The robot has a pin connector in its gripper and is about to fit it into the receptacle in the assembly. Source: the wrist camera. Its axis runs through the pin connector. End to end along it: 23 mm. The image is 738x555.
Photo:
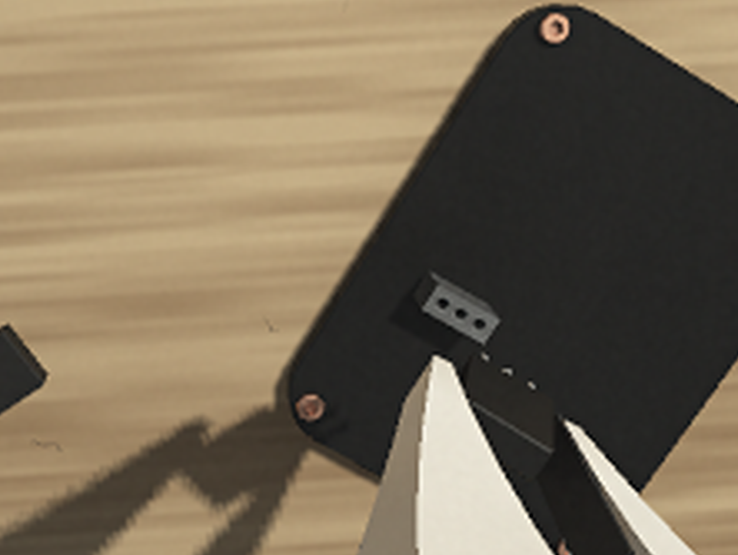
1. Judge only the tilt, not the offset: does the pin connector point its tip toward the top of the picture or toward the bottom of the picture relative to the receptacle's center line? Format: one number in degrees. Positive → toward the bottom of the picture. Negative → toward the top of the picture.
+4

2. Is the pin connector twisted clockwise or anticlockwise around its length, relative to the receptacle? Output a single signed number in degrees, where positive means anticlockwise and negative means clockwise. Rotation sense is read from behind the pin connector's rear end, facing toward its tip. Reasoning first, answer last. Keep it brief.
Across its tip, its midline runs from (479, 356) to (534, 389)
Matched to the receptacle, that would run from (480, 355) to (533, 391)
So it's rolled about 3° anticlockwise
=> +3

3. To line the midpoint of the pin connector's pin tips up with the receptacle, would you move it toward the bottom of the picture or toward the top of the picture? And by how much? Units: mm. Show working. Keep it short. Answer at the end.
Tip at (506, 373), receptacle at (461, 314)
Gap along the axis ≈ 25.8 mm
Pushed straight in, it lands at (460, 307)
Its miss has a component of 6.9 px toward the top of the picture
Scale that way ≈ 5.97 px/mm
Offset = 6.9 / 5.97 = 1.2 mm
=> 1.2 mm down
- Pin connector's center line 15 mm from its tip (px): (500, 413)
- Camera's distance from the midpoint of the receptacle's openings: 16.5 cm
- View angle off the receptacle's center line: 24 degrees
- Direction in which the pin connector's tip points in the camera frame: [0.29, -0.14, 0.95]
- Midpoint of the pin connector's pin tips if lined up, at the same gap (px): (507, 381)
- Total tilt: 19 degrees
